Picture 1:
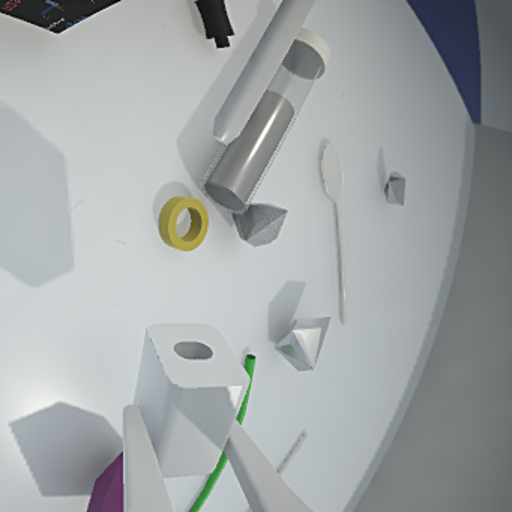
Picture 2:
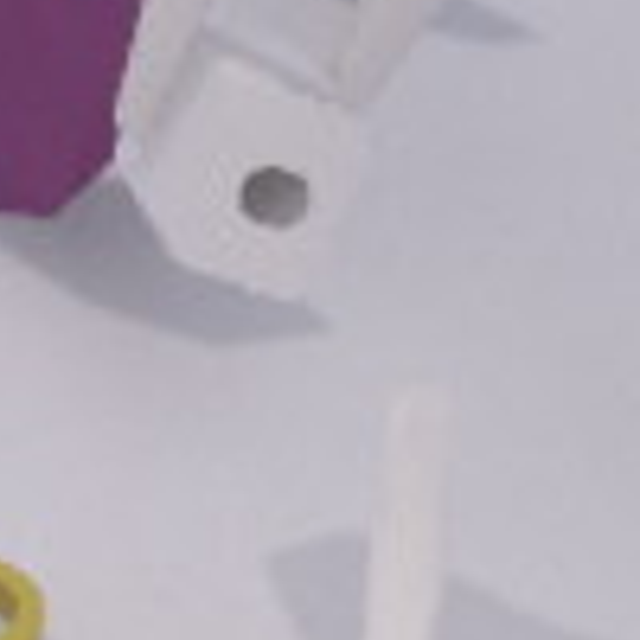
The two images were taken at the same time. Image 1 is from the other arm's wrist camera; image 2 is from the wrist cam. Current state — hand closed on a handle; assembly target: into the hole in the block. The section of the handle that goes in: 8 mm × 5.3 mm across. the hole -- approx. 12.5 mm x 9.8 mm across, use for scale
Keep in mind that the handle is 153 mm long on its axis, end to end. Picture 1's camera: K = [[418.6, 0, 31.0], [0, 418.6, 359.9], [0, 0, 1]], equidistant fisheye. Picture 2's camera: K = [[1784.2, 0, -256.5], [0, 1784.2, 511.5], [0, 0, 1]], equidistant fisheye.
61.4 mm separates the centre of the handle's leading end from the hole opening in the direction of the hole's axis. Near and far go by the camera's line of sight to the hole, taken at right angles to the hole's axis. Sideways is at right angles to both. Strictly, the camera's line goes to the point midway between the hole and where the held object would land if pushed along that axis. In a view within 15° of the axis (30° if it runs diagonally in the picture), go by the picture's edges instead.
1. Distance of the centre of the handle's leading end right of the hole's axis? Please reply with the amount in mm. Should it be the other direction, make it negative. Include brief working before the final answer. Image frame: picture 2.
Leading end at [424, 401], hole at [275, 198]
Gap along the axis ≈ 61.4 mm
Pushed straight in, it lands at [283, 212]
Its miss has a component of 9.5 px right
Scale that way ≈ 5.9 px/mm
Offset = 9.5 / 5.9 = 1.6 mm
Answer: 1.6

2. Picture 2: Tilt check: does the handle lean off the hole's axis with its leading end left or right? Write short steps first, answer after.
Leading end at [424, 401]
50 mm back along its center line: [408, 555]
If it were straight, that would be at [583, 630]
The difference has a component of 172.3 px left
At about 8.27 px/mm, that's 172.3 / 8.27 = 20.8 mm
Its back end leans asin(20.8 / 50) = 25° that way, so its leading end points right
Answer: Right

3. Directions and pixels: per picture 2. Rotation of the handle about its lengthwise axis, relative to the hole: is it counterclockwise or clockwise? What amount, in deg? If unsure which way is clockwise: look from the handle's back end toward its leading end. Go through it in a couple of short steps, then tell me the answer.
Across its leading end, its midline runs from [406, 397] to [442, 405]
Matched to the hole, that would run from [408, 392] to [440, 410]
So it's rolled about 17° counterclockwise
Answer: Counterclockwise, 17°

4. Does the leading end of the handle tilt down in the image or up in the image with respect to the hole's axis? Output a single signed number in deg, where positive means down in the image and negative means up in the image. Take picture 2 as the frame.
8

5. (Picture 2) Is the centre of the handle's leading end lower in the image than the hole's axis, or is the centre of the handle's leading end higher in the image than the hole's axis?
Lower

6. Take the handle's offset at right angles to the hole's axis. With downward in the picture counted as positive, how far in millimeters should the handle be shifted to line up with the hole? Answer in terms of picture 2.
-2.4 mm
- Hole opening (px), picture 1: [193, 350]
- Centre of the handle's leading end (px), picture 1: [219, 139]
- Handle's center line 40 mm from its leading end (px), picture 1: [288, 21]
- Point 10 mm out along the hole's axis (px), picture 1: [200, 321]
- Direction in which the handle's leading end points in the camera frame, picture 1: [-0.43, 0.74, 0.51]
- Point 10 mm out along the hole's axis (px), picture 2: [295, 223]
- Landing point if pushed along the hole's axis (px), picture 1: [184, 347]

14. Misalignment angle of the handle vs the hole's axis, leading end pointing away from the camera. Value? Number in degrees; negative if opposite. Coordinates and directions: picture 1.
-12
